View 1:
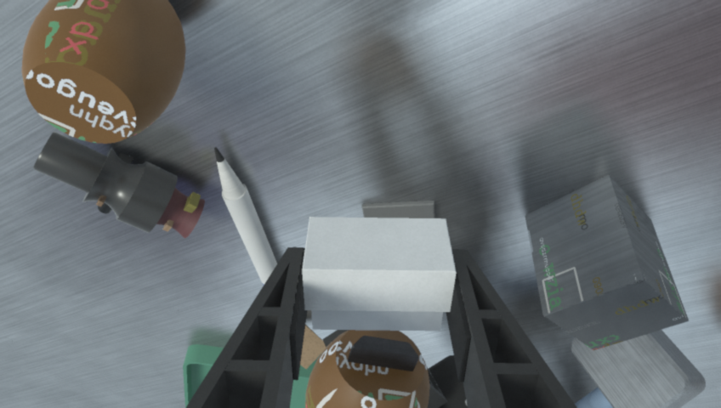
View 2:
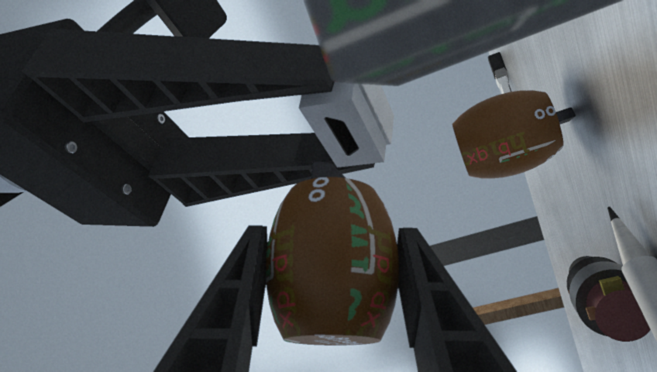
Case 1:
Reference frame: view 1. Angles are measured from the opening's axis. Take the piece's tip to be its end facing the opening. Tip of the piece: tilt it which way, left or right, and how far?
11° to the left
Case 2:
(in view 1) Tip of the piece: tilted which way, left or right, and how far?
11° to the right
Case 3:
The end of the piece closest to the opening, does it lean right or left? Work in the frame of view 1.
It leans right.
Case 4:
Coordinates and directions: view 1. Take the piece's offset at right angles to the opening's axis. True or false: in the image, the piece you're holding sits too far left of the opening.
False
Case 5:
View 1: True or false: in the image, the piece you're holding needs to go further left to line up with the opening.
True
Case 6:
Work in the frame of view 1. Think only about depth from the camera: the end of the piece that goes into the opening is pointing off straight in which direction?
Toward the camera
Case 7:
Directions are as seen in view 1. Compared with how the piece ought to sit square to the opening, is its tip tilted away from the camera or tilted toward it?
Toward it
